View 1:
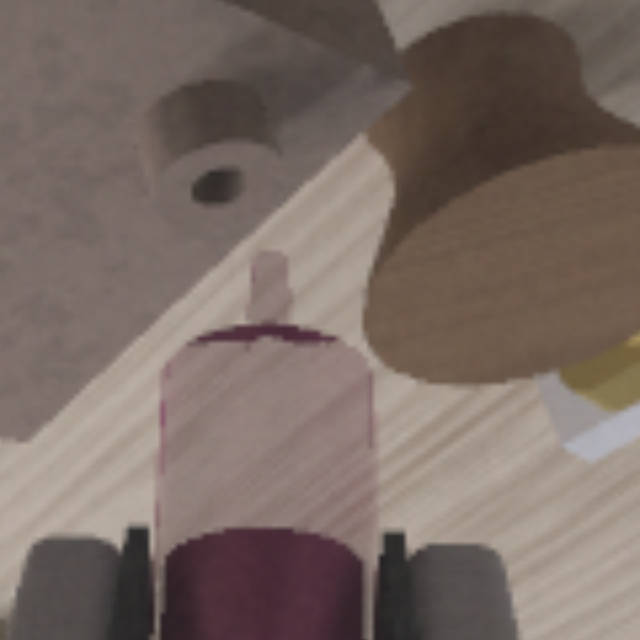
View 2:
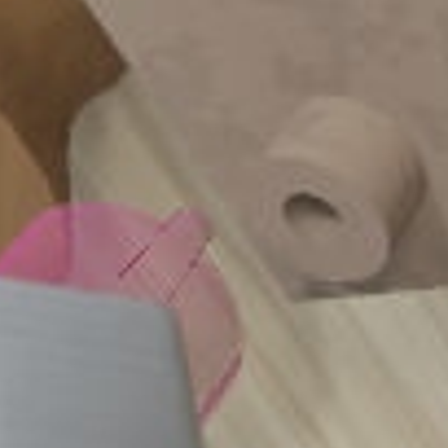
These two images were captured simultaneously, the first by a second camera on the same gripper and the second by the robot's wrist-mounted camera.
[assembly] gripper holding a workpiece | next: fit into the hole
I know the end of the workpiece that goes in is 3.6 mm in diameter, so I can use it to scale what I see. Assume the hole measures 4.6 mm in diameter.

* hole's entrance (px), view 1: (220, 187)
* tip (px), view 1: (270, 260)
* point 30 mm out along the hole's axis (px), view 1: (324, 523)
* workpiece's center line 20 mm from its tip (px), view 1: (266, 479)
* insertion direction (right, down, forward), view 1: [-0.23, -0.88, 0.40]
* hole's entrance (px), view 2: (314, 221)
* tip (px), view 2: (193, 226)
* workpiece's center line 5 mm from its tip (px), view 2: (163, 263)
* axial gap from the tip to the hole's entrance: 3.0 mm
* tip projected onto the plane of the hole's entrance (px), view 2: (213, 197)
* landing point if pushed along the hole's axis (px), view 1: (261, 231)
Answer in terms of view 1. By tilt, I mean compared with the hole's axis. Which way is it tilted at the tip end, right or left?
right
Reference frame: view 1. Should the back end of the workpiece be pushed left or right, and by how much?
Right, 15°
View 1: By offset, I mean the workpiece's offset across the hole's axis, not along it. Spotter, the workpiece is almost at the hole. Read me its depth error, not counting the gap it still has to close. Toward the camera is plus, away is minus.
-7.3 mm
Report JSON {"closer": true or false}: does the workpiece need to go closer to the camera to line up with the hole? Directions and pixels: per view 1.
{"closer": true}
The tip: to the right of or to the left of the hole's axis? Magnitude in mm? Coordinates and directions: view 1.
2.0 mm right
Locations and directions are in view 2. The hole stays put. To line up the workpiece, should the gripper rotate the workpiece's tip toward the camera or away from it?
Rotate the tip 15° toward the camera.
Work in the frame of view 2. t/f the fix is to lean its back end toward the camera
false
